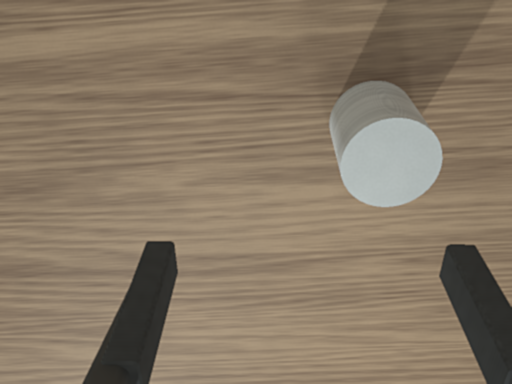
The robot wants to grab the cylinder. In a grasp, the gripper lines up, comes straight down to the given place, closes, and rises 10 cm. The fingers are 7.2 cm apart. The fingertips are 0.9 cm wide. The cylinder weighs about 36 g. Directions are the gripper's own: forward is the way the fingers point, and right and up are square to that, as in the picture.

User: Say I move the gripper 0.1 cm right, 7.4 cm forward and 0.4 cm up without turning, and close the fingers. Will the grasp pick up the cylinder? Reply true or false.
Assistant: false

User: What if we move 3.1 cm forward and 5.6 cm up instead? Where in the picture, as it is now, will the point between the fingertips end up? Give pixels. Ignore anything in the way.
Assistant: (310, 19)

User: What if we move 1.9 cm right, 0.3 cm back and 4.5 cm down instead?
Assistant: (364, 378)

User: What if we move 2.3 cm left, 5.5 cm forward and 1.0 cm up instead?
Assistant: (236, 139)
